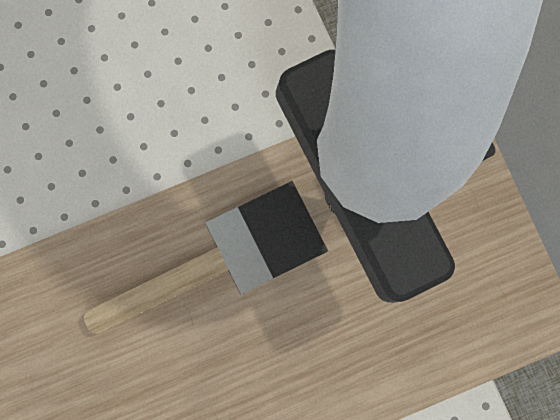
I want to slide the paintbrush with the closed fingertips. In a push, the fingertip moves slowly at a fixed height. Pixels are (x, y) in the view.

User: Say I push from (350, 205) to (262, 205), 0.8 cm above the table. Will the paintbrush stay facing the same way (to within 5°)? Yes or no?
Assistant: No
